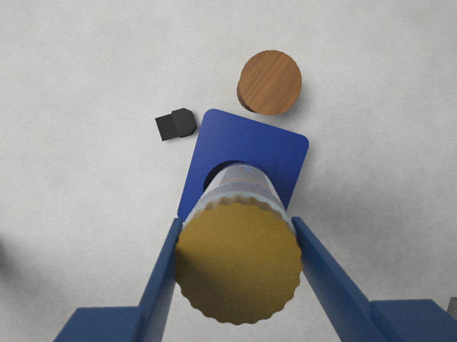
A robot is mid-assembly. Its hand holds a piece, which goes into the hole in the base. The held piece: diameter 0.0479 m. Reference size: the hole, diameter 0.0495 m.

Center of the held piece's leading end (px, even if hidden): (241, 193)
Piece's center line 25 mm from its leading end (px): (240, 202)
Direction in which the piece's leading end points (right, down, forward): [0.06, -0.14, 0.99]
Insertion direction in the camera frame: [-0.05, -0.20, 0.98]
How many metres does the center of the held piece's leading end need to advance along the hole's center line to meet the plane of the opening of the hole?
Hard to tell at this size: probably 0.004 to 0.027 m. A closer look would settle it.
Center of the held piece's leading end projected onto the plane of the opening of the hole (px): (240, 190)
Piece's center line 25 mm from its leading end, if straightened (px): (244, 204)
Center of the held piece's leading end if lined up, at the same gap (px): (234, 194)
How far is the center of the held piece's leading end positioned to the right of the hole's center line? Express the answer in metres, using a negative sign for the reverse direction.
0.005
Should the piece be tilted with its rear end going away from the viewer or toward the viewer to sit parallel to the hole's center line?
Away
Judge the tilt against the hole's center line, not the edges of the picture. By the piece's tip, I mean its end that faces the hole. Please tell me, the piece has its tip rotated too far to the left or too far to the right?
Too far to the right.
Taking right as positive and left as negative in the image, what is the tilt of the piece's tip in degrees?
4.8°
